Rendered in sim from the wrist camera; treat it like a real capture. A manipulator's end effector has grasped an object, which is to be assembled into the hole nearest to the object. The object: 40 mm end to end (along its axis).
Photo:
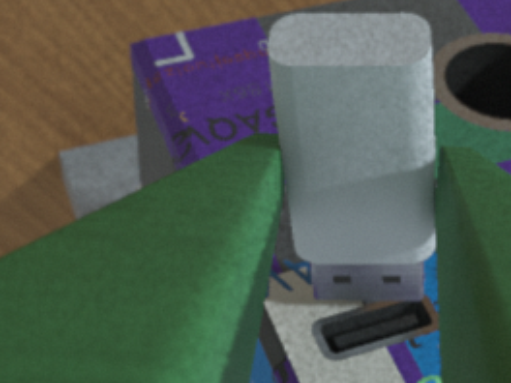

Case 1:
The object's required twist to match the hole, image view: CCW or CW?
CCW

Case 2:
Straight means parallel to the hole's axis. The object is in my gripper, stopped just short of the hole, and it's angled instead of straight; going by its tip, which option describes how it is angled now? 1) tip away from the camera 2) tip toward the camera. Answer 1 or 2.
1

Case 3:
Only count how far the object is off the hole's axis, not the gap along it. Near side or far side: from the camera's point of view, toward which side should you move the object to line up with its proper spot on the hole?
Near side

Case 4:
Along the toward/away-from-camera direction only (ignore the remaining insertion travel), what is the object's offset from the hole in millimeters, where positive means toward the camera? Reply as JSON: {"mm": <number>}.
{"mm": -3.2}

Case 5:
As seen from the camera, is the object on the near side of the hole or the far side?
far

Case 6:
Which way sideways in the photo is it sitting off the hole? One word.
left

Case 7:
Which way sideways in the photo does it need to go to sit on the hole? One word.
right

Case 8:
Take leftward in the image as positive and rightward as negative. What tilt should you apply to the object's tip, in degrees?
6°

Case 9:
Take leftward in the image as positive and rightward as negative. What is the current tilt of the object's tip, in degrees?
-6°
